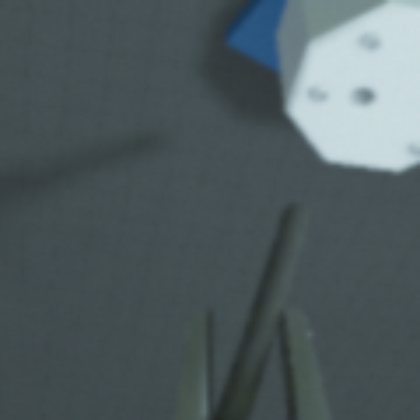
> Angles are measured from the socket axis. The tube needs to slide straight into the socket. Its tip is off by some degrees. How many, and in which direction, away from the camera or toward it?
14 degrees, away from the camera.

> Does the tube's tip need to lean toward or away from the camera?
It needs to lean toward the camera.

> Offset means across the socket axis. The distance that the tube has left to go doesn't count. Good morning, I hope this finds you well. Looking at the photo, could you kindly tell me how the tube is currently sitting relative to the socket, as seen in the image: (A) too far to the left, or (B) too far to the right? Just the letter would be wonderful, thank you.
A

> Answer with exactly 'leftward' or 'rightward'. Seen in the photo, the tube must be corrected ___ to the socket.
rightward

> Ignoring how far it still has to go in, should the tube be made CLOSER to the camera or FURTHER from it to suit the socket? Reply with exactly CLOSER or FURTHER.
CLOSER

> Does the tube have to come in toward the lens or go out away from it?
in

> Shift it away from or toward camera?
Toward

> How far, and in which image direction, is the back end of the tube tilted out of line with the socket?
13° to the left

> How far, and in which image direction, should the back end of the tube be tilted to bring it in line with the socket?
13° to the right
